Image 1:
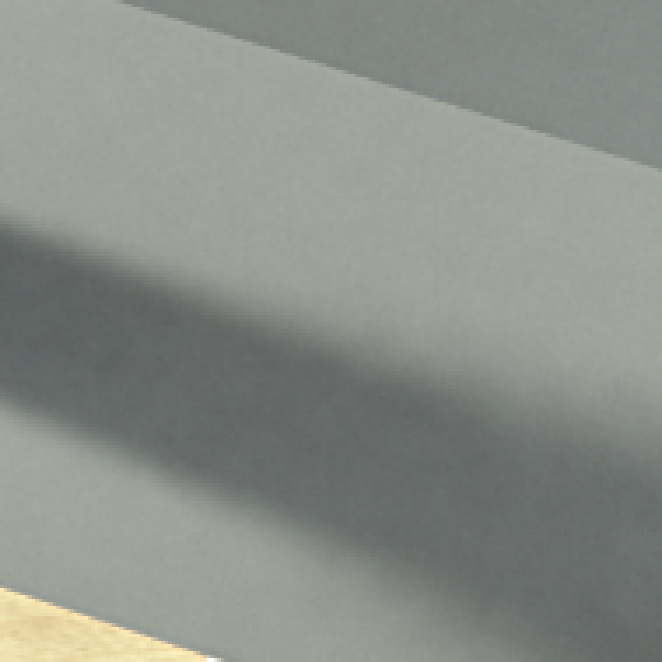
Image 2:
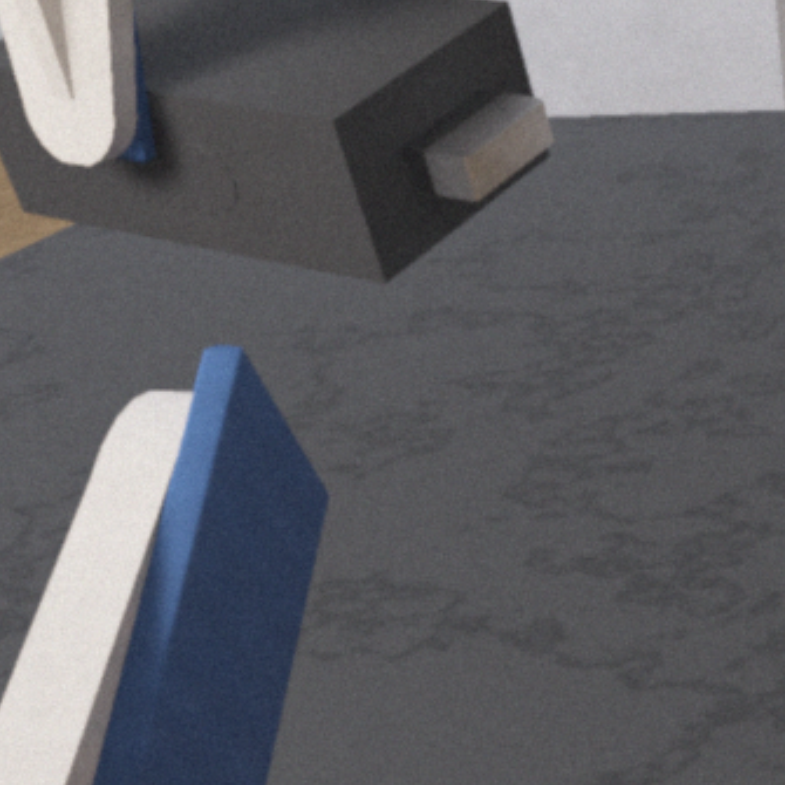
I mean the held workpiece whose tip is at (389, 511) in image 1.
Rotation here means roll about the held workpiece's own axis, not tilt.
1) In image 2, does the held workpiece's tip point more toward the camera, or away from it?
Toward

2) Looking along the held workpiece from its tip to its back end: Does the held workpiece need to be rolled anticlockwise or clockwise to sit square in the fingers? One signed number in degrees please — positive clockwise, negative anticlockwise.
16

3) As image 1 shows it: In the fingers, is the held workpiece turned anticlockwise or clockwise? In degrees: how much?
16° clockwise

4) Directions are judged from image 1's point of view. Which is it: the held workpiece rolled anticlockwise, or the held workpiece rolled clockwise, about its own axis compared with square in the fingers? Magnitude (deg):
16° clockwise

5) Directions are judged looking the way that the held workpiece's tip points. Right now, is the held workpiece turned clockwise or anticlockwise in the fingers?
Clockwise
